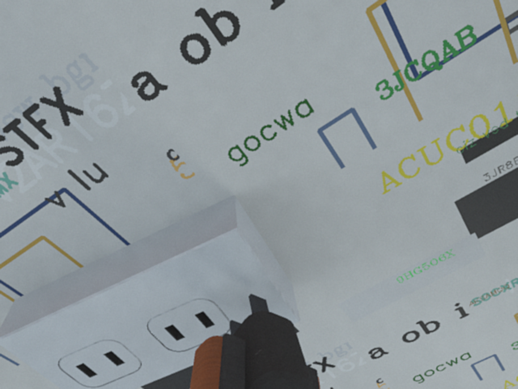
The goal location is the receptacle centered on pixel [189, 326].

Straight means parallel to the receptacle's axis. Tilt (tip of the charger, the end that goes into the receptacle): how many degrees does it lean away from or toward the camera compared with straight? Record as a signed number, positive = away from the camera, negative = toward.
6°
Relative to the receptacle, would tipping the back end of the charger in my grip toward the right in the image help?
No
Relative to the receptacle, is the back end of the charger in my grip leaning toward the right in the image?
Yes
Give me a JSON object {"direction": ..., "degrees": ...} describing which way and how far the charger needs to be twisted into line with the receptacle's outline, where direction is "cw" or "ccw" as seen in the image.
{"direction": "cw", "degrees": 30}
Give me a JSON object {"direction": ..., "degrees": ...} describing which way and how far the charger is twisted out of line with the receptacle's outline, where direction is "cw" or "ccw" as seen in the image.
{"direction": "ccw", "degrees": 30}
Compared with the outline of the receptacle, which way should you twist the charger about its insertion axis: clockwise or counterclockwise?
Twist it clockwise.
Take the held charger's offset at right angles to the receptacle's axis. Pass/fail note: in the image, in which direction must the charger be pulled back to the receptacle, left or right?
Left
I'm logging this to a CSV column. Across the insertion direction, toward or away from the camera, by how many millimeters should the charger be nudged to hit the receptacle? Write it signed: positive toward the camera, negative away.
-11
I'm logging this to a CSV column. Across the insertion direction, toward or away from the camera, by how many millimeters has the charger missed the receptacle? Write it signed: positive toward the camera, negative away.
11
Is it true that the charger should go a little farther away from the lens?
Yes
